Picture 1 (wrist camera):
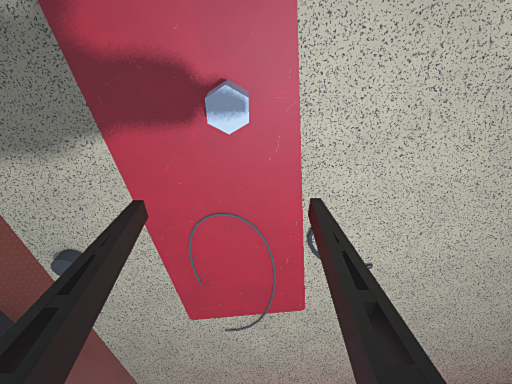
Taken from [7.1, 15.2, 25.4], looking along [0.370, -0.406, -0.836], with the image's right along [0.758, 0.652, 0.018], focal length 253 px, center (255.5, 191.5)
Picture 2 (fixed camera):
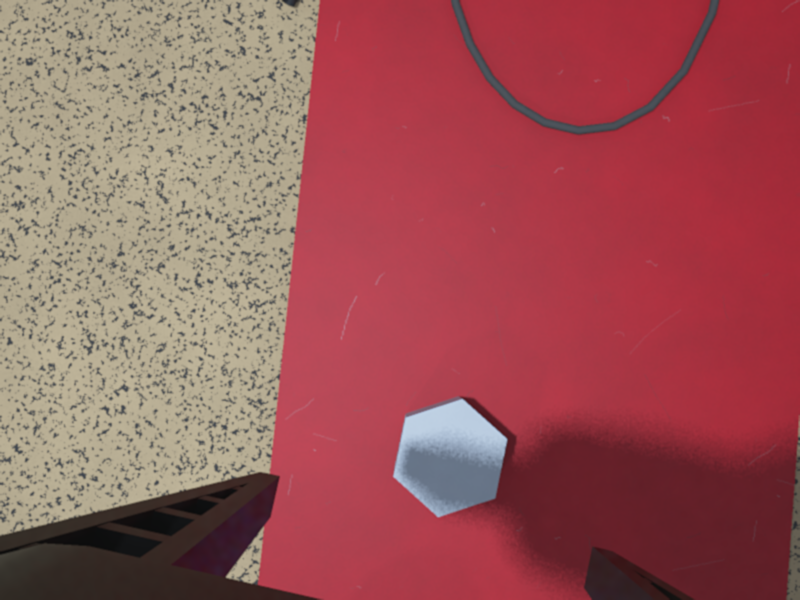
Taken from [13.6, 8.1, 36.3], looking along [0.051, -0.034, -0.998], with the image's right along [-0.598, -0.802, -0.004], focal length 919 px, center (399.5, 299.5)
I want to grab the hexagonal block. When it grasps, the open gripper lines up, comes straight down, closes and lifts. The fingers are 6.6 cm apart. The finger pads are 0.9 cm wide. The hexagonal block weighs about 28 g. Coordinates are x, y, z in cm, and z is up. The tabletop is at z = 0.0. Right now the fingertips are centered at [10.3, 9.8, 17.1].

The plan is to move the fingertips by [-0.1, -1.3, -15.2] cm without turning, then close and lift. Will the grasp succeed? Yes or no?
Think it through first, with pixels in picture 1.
Open fingertips: [195, 118] and [266, 117]
Their height above the table: 1.9 cm
Way in: clear.
The fingers overlap it by 0.6 cm from their tips.
Width at the pads: 3.7 cm
Once gripped, the pads press on it head-on.
Weight: about 28 g
Center of mass: [228, 107], 0.8 cm horizontally from the middle of where it's gripped
The pads can hold that.
Answer: Yes

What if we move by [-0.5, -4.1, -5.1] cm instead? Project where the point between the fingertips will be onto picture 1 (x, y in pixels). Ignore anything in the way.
[188, 194]

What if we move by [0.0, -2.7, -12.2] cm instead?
[219, 140]
